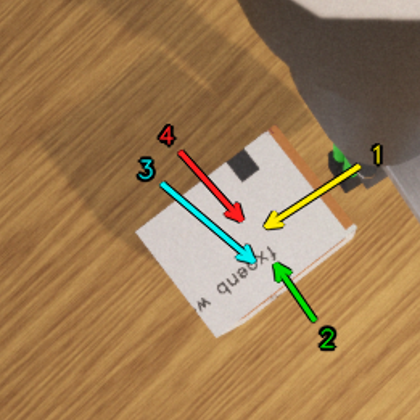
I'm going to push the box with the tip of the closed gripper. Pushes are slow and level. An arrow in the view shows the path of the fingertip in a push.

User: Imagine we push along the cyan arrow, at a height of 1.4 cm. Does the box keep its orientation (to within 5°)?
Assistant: No.
